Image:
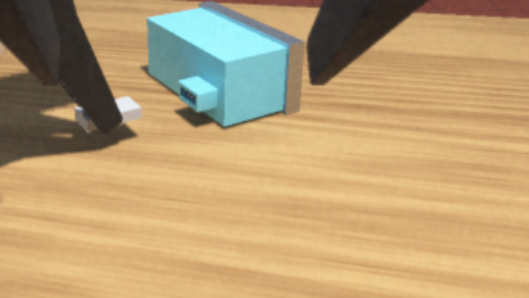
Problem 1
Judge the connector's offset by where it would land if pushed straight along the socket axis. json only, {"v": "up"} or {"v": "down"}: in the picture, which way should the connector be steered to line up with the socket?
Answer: {"v": "down"}
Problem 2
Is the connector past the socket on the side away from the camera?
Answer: Yes
